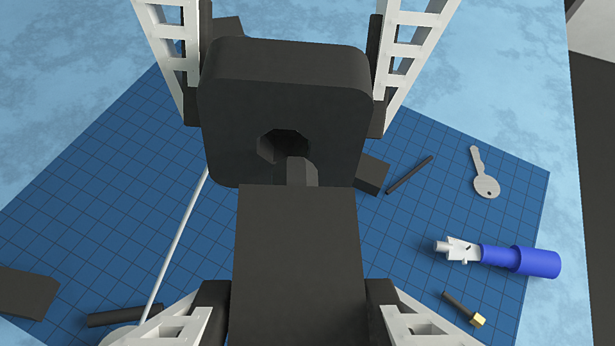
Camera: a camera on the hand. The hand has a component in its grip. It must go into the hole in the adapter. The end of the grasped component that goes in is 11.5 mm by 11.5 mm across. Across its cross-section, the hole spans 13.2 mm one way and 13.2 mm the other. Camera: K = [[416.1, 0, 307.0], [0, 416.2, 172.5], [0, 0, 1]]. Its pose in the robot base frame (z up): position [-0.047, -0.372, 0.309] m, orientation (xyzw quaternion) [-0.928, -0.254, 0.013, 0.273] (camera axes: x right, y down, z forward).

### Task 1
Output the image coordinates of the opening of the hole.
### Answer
[283, 148]
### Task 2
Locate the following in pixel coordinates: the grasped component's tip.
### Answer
[294, 166]
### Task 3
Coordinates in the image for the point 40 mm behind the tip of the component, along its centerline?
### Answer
[296, 326]
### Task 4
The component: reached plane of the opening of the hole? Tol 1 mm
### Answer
No
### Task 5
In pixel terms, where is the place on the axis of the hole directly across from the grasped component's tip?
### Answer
[282, 164]
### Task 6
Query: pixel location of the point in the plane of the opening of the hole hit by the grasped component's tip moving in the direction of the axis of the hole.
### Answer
[294, 150]
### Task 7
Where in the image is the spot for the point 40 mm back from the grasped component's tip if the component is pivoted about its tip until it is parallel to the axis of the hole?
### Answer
[287, 322]
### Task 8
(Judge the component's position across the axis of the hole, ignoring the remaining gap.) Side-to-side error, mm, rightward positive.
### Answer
3.0 mm
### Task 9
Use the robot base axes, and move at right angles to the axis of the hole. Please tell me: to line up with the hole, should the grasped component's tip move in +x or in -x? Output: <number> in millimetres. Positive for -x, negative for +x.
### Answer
2.8
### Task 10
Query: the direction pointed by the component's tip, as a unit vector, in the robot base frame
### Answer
[-0.50, 0.86, -0.04]
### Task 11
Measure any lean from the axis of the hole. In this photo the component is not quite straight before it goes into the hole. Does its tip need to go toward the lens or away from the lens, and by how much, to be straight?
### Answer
Away from the lens, 4°
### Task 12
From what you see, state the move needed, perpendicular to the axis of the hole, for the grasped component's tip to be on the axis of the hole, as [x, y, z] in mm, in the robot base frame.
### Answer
[-2.8, -1.3, 0.8]
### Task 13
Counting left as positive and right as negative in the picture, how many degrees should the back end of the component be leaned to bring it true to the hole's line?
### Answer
3°
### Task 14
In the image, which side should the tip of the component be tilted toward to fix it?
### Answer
Right
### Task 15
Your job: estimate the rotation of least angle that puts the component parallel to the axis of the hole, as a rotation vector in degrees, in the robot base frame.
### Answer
[-4, -2, -3]
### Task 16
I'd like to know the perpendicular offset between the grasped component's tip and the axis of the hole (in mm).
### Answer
3.2 mm
